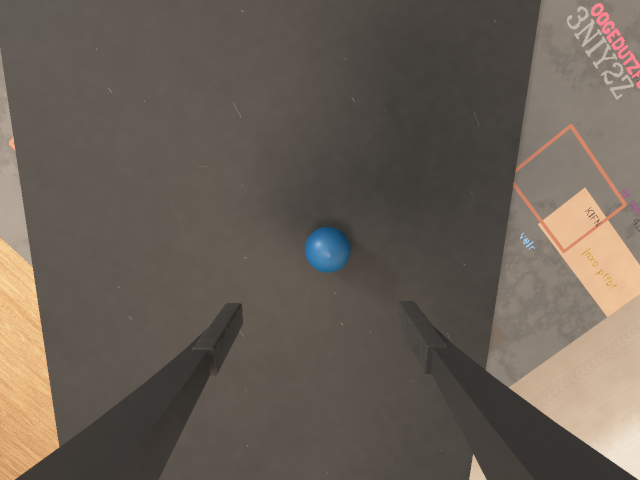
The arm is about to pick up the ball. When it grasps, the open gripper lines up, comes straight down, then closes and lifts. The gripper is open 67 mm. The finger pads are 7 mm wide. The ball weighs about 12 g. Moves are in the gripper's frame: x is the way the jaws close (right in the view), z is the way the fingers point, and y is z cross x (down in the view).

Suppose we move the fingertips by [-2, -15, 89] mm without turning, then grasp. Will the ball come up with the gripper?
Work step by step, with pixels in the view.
Open fingertips: [268, 240] and [364, 239]
Their height above the table: 28 mm
Way in: clear.
The fingers overlap it by 5 mm from their tips.
They meet a corner or a slope.
That's too steep for friction to hold.
Answer: No.

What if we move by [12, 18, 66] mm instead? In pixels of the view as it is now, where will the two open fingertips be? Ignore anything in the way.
[285, 297] and [389, 295]

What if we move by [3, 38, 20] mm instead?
[260, 365] and [390, 364]
